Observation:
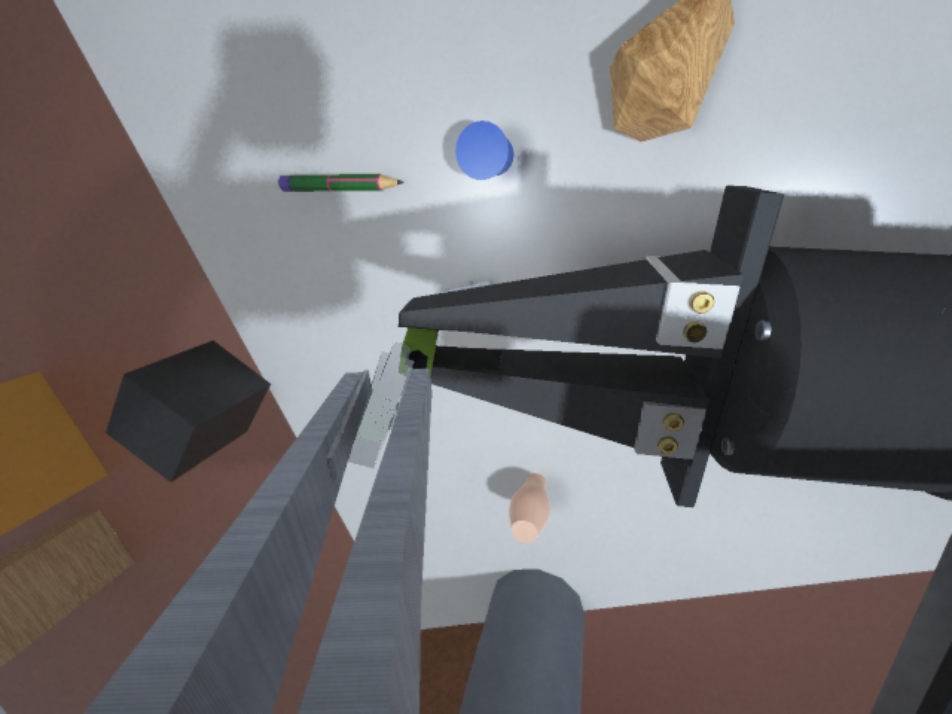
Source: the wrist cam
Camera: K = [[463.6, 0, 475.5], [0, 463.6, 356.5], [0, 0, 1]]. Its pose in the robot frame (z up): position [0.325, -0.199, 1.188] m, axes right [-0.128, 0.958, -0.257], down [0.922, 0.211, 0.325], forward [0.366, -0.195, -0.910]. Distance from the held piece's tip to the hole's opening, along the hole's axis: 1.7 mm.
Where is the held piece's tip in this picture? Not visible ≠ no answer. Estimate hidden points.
[401, 349]
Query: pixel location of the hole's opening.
[416, 360]
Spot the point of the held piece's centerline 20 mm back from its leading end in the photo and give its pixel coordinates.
[389, 383]
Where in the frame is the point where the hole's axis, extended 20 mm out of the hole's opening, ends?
[407, 396]
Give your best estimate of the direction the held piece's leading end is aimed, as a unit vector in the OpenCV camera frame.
[0.00, -0.41, 0.91]
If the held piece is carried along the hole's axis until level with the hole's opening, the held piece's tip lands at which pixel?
[402, 347]
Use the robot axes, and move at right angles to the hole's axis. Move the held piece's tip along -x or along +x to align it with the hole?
+x
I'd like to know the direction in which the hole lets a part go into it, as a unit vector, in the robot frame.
[-0.08, -0.27, -0.96]
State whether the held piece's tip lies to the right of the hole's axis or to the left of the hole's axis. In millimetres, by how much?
4.9 mm left
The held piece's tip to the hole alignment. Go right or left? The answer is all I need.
right
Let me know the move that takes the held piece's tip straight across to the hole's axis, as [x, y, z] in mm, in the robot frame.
[3.8, 4.1, -1.5]
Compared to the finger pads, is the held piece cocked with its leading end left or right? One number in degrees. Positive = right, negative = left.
0
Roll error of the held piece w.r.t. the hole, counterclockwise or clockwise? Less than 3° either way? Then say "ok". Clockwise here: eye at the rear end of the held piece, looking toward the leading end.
clockwise
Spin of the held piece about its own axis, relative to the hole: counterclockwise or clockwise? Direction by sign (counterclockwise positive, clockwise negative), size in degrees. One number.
-7
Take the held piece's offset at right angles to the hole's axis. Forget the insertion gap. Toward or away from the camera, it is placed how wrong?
Too much toward the camera
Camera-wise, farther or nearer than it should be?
Nearer
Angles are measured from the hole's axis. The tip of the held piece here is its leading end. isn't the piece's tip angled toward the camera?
no
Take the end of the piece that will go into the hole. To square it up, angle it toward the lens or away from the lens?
Toward the lens
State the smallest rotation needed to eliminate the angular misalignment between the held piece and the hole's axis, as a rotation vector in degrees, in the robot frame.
[0, 2, 0]
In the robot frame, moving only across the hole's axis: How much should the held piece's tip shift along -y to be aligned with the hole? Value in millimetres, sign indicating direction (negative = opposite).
-4.1
